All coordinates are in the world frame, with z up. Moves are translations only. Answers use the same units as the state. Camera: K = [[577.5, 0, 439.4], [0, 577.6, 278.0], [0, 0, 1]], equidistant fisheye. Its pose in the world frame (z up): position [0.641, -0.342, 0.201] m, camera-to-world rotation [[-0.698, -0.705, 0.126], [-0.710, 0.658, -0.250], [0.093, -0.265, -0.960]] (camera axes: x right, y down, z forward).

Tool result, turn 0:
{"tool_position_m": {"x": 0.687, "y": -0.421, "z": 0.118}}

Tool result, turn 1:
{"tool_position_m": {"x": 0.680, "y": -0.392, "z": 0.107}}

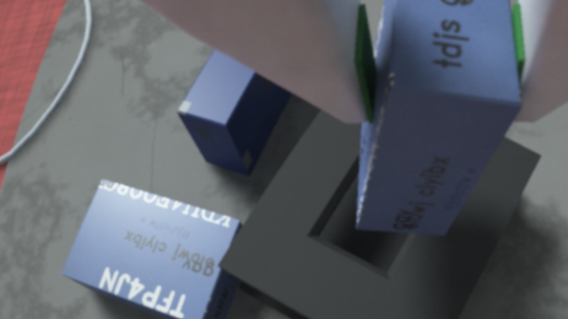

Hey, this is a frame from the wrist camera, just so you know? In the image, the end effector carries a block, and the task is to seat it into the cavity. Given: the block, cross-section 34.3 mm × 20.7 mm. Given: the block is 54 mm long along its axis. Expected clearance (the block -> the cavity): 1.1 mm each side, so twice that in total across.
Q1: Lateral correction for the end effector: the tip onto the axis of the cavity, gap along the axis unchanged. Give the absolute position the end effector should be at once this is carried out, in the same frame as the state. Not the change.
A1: {"x": 0.686, "y": -0.391, "z": 0.107}

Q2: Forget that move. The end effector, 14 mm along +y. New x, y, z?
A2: {"x": 0.680, "y": -0.378, "z": 0.107}
